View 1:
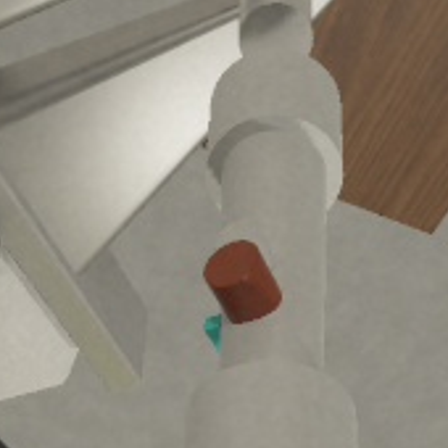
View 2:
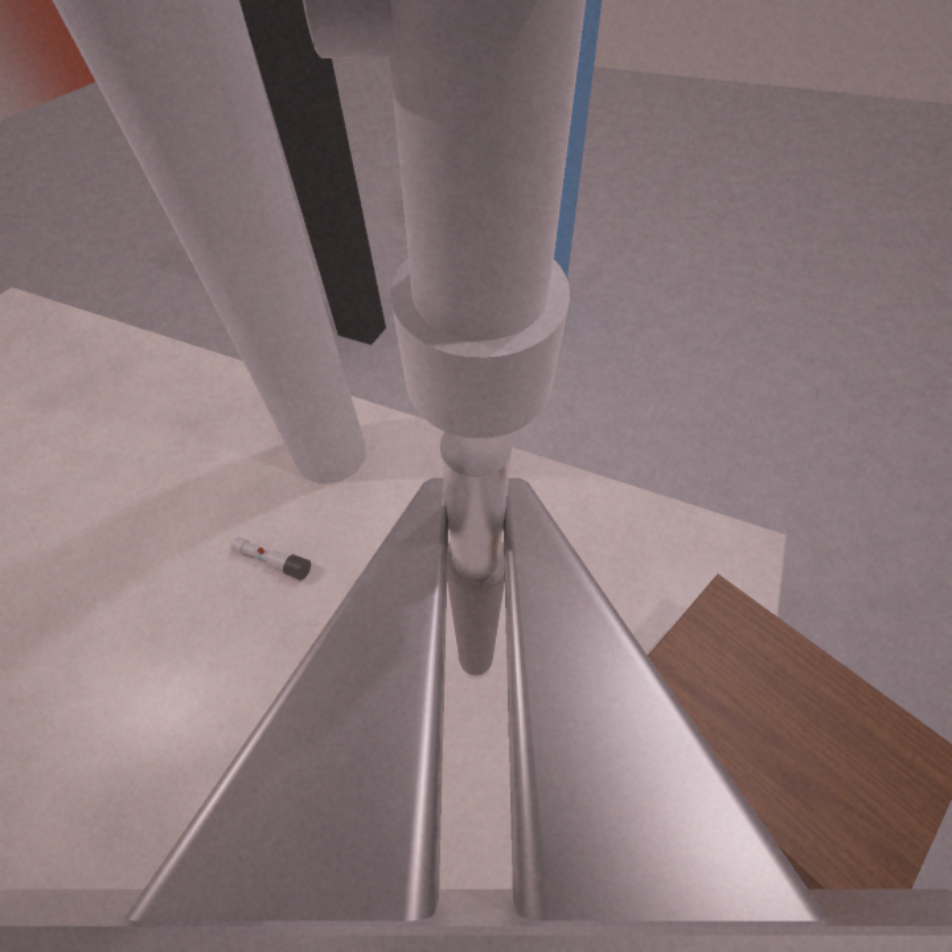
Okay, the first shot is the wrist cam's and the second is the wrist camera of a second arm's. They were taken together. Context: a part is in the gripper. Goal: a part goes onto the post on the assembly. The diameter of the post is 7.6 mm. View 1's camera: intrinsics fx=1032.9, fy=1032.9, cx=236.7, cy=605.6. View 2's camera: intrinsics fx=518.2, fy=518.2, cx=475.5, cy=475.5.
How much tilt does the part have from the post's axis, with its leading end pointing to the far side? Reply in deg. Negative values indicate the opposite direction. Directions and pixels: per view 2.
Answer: 0.3
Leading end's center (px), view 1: (275, 109)
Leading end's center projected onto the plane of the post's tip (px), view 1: (275, 42)
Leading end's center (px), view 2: (479, 379)
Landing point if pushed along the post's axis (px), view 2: (478, 446)
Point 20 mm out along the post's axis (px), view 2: (476, 295)
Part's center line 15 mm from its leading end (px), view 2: (481, 223)
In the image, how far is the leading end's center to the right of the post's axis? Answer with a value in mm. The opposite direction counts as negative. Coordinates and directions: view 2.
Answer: 0.3
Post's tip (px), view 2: (476, 445)
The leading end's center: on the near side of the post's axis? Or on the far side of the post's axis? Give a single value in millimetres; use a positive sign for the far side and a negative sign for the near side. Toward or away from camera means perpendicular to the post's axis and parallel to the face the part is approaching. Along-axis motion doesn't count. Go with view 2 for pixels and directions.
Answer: -0.1
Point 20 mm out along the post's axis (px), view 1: (274, 169)
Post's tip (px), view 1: (275, 40)
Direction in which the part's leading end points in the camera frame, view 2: [0.00, 0.49, 0.87]
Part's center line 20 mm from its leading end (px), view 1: (273, 254)
